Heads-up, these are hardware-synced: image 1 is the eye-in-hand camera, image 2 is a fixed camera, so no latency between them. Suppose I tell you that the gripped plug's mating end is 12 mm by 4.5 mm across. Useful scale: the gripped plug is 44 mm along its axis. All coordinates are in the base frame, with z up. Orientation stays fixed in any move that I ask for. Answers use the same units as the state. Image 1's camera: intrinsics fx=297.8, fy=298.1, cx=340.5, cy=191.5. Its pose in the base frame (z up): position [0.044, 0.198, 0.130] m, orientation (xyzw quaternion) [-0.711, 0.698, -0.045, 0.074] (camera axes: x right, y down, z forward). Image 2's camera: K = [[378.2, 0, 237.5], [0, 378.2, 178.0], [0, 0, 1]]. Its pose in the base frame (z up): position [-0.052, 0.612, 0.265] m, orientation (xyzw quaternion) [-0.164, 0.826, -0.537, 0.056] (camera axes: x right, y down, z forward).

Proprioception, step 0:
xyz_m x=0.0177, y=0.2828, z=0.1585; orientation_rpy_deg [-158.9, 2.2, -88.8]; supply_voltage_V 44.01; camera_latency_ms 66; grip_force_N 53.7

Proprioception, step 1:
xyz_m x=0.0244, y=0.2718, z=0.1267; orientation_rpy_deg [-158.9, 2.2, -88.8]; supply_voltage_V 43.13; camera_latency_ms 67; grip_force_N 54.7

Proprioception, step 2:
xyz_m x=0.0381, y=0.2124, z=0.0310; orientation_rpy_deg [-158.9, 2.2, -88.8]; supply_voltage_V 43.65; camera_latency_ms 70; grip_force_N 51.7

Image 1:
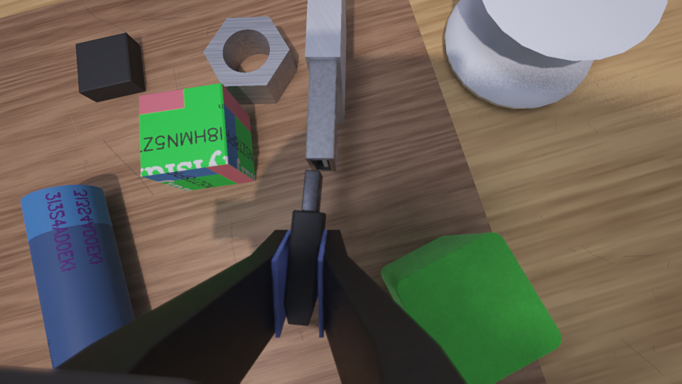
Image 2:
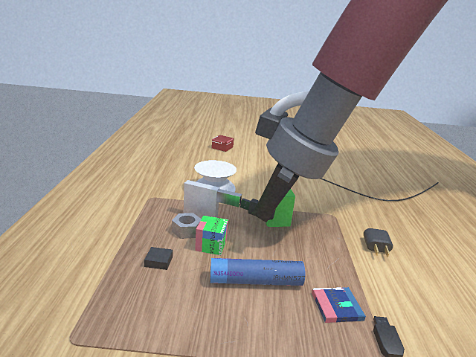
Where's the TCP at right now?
x=0.0381, y=0.2124, z=0.0310
